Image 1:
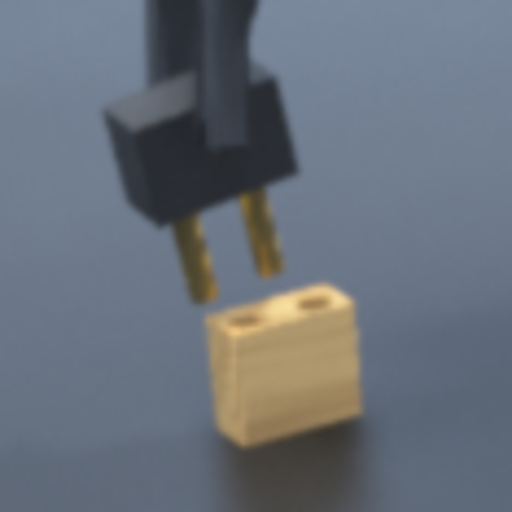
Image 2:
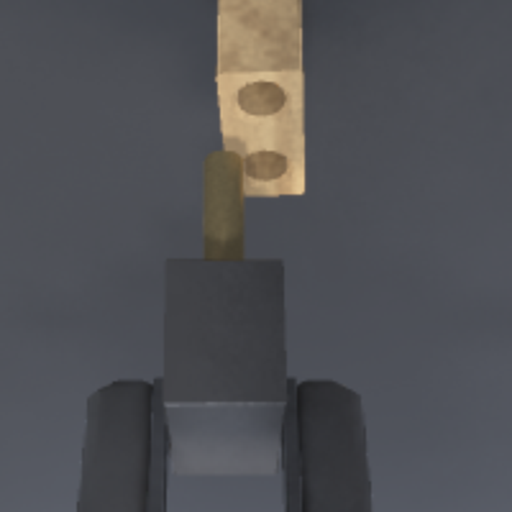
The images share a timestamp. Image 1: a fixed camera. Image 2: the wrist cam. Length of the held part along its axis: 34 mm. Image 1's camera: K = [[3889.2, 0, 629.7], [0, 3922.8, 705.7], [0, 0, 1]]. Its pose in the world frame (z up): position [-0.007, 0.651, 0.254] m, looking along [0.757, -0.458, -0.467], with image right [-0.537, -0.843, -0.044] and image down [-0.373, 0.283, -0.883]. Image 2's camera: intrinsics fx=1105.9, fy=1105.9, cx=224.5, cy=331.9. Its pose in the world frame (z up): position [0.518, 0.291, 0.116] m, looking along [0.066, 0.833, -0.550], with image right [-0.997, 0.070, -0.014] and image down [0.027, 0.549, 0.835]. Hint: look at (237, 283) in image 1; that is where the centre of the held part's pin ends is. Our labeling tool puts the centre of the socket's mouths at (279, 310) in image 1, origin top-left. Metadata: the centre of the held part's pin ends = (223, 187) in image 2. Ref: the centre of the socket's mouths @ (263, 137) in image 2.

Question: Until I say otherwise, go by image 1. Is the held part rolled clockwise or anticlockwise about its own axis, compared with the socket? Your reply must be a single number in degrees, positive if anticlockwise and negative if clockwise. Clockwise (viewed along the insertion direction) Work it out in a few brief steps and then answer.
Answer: Across its leading end, its midline runs from (192, 302) to (283, 265)
Matched to the socket, that would run from (193, 303) to (281, 264)
So it's rolled about 4° clockwise
=> -4
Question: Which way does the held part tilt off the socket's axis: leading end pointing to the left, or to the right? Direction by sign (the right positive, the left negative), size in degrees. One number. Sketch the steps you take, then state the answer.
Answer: Leading end at (237, 283)
30 mm back along its center line: (194, 114)
If it were straight, that would be at (220, 104)
The difference has a component of 26.8 px to the left
At about 6.37 px/mm, that's 26.8 / 6.37 = 4.2 mm
Its back end leans asin(4.2 / 30) = 8° that way, so its leading end points to the right
=> 8
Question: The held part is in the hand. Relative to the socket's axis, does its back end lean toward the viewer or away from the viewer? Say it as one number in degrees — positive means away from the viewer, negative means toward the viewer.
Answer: -4
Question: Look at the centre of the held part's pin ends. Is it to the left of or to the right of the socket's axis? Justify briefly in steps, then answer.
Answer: Leading end at (237, 283), socket at (279, 310)
Gap along the axis ≈ 4.0 mm
Pushed straight in, it lands at (240, 307)
Its miss has a component of 39.2 px to the left
Scale that way ≈ 6.21 px/mm
Offset = 39.2 / 6.21 = 6.3 mm
=> Left
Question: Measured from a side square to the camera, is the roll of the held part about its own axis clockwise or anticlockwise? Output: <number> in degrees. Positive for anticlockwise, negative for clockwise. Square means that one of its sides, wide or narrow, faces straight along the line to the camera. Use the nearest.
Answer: 18
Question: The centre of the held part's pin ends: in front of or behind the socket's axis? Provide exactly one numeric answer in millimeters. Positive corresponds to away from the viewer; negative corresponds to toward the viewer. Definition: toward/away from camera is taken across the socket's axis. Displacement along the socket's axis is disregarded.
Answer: 2.8
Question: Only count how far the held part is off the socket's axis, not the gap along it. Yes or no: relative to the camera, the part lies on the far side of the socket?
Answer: Yes
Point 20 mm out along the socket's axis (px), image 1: (269, 192)
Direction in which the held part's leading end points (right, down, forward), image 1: [0.17, 0.82, 0.54]
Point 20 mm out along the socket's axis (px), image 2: (264, 265)
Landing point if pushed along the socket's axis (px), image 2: (224, 163)
